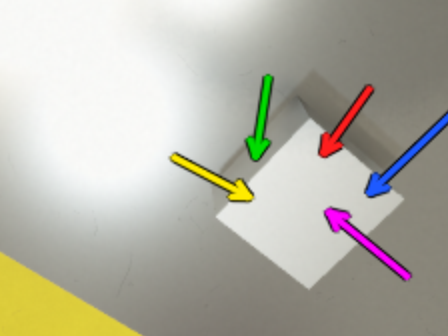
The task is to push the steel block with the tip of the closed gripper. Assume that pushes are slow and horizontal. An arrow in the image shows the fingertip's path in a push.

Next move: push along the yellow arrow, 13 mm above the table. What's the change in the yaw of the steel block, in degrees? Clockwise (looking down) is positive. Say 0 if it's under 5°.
-23
